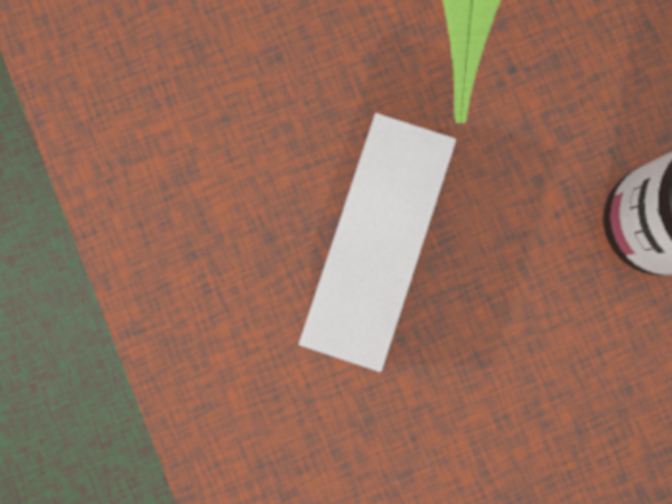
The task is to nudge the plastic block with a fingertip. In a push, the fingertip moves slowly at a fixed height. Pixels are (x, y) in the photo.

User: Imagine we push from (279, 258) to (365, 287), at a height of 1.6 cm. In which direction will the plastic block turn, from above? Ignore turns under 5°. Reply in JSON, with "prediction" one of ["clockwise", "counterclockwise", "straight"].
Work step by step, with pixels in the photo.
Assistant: In the photo, it goes mostly right.
The center of mass is at (377, 244).
The push's line passes below the center of mass.
Pushing right, below the center of mass, turns it counterclockwise.
Answer: {"prediction": "counterclockwise"}
